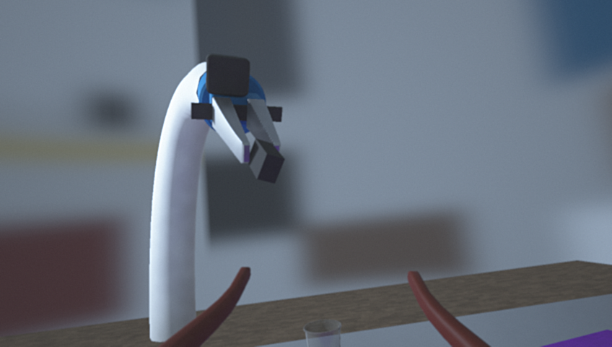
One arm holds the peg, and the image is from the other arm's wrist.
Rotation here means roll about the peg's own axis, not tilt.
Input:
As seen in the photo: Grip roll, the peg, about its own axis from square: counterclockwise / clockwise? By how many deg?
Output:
Clockwise, 17°
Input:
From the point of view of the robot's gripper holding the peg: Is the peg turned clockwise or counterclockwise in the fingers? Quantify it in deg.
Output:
Counterclockwise, 17°
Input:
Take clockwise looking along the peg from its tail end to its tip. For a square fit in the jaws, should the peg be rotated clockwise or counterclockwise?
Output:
Clockwise
